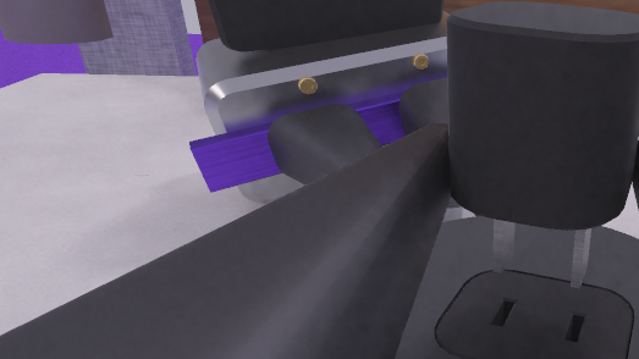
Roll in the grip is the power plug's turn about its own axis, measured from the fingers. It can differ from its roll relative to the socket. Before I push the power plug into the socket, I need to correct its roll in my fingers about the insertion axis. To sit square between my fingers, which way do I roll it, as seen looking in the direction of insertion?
Counterclockwise
